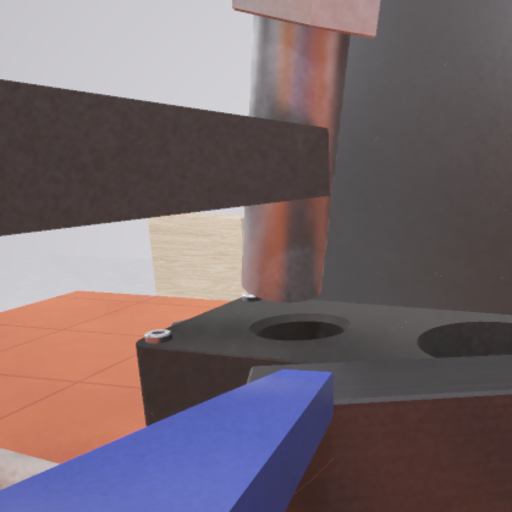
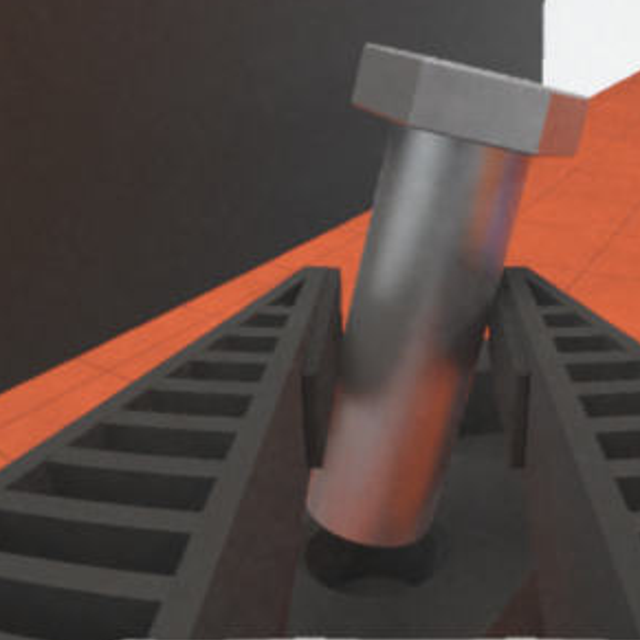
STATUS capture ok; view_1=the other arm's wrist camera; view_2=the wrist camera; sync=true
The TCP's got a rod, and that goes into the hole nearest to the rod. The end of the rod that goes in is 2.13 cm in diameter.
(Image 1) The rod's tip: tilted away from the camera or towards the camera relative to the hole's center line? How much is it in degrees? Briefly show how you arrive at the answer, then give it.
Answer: If it were straight, the rod would be seen about 78° from end-on
It's seen about 65° from end-on
Its back end leans 78 - 65 = 13° towards the camera, so its tip points away from the camera
So: Away, 13 degrees
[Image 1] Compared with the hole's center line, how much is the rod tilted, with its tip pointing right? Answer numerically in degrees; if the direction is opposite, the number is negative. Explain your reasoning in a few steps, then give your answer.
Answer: Tip at [281, 285]
50 mm back along its center line: [297, 93]
If it were straight, that would be at [271, 89]
The difference has a component of 25.7 px right
At about 4.25 px/mm, that's 25.7 / 4.25 = 6.0 mm
Its back end leans asin(6.0 / 50) = 7° that way, so its tip points left
So: -7
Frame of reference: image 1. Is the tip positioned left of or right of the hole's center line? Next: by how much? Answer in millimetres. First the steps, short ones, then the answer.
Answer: Tip at [281, 285], hole at [301, 325]
Gap along the axis ≈ 11.9 mm
Pushed straight in, it lands at [284, 326]
Its miss has a component of 16.9 px left
Scale that way ≈ 3.67 px/mm
Offset = 16.9 / 3.67 = 4.6 mm
So: Left, 4.6 mm
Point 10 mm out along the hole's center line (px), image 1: [299, 291]
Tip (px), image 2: [368, 509]
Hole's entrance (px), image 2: [371, 544]
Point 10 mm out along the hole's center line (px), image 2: [369, 502]
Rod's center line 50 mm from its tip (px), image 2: [440, 229]
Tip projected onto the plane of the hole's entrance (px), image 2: [370, 561]
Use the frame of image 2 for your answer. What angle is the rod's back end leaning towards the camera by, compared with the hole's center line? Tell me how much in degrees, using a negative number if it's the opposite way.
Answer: -5
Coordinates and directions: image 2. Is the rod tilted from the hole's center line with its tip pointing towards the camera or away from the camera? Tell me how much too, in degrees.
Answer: Towards, 5 degrees
